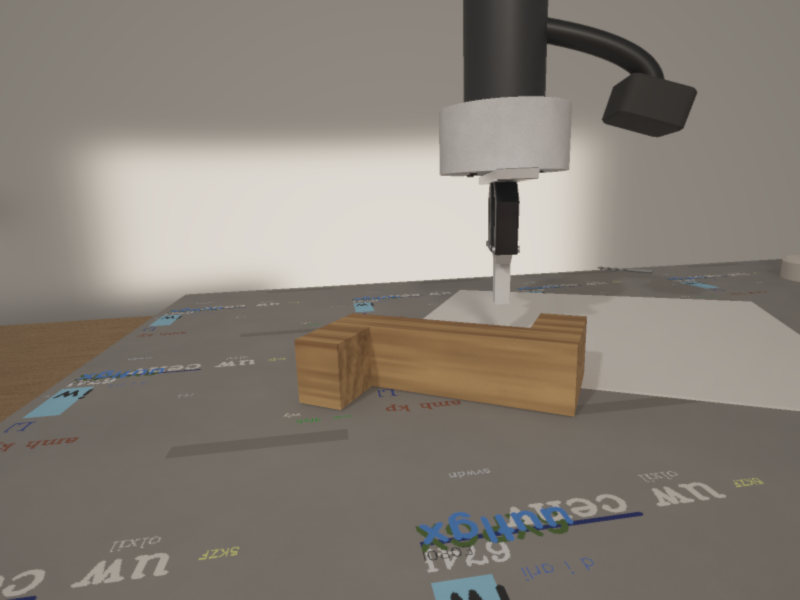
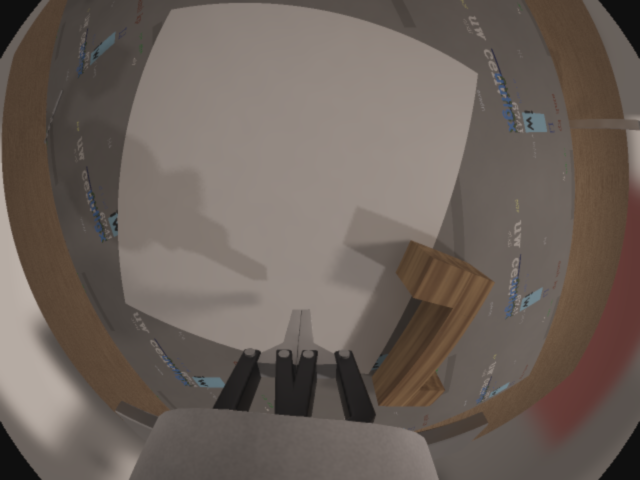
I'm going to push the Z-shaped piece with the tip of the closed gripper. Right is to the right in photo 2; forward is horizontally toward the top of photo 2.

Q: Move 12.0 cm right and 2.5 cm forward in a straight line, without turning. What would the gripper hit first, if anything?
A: The Z-shaped piece
